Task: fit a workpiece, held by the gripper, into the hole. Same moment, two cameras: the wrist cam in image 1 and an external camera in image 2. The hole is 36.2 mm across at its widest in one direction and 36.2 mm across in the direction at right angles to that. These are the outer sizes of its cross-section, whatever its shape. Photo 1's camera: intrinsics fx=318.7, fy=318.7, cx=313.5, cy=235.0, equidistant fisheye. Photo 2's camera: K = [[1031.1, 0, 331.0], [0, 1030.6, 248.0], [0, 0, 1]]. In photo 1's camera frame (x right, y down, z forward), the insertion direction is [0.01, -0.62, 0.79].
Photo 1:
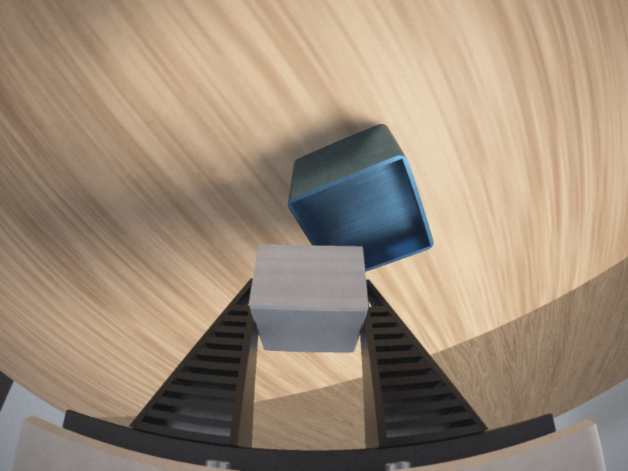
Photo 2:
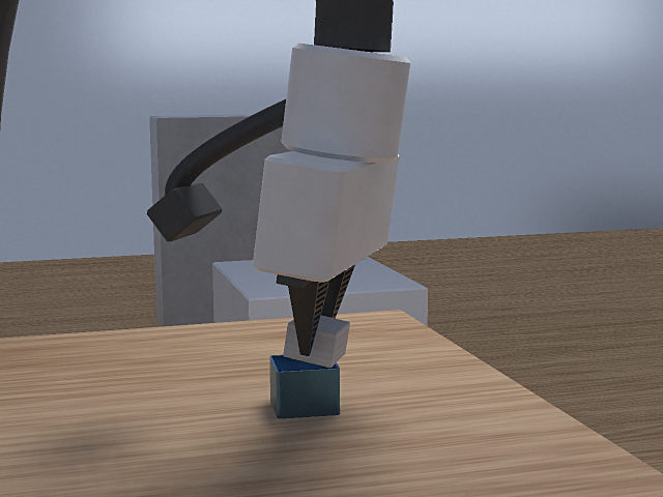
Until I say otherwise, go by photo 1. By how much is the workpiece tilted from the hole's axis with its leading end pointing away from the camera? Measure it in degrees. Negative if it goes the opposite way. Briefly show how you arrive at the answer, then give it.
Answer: Leading end at (310, 274)
20 mm back along its center line: (308, 330)
If it were straight, that would be at (309, 324)
The difference has a component of 6.8 px further from the camera
At about 2.06 px/mm, that's 6.8 / 2.06 = 3.3 mm
Its tail end leans asin(3.3 / 20) = 9° that way, so its leading end points nearer to the camera
Answer: -9
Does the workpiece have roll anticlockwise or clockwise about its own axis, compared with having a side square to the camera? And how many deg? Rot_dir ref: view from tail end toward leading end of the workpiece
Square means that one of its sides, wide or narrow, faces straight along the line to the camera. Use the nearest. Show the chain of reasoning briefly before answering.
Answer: Across its leading end, its midline runs from (266, 272) to (354, 274)
Square to the camera, that would run from (266, 272) to (354, 275)
So it's rolled about 1° anticlockwise
Answer: 1 deg anticlockwise
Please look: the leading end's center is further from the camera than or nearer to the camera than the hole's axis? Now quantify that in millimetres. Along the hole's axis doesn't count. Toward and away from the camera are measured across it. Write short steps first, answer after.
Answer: Photo 1: leading end at (310, 274), hole at (366, 225)
Photo 2: leading end at (314, 355), hole at (304, 361)
Let g be the gap along the axis, d the offset away from photo 1's camera, and s the offset to the right in photo 1
s ≈ -19.2 mm
In photo 1 it looks 11.5 mm out along the axis: 0.6 g + 0.79 d + 0.12 s = 11.5
In photo 2 it looks 3.5 mm out along the axis: 0.96 g - 0.05 d + 0.26 s = 3.5
Solving: g = 9.4 mm, d = 10.3 mm
Answer: 10.3 mm further
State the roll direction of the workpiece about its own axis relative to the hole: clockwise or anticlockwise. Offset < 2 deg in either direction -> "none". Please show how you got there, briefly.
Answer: Across its leading end, its midline runs from (266, 272) to (354, 274)
Matched to the hole, that would run from (273, 283) to (351, 262)
So it's rolled about 27° clockwise
Answer: Clockwise
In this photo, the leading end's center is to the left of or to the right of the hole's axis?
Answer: Left
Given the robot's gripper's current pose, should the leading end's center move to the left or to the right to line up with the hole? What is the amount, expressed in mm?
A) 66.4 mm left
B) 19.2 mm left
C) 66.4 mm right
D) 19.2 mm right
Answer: D
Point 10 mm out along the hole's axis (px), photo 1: (370, 245)
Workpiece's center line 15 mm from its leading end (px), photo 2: (318, 332)
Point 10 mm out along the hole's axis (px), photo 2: (303, 346)
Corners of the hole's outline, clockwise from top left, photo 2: (271, 355), (327, 352), (337, 368), (278, 371)
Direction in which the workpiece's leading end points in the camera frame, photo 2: [-0.15, 0.96, 0.22]
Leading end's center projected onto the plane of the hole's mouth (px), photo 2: (314, 371)
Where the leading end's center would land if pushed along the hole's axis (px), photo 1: (311, 254)
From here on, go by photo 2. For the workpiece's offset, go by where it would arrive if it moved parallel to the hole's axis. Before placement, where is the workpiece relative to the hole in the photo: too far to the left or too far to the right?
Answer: It's too far to the right.
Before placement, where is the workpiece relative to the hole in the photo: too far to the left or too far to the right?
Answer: It's too far to the right.
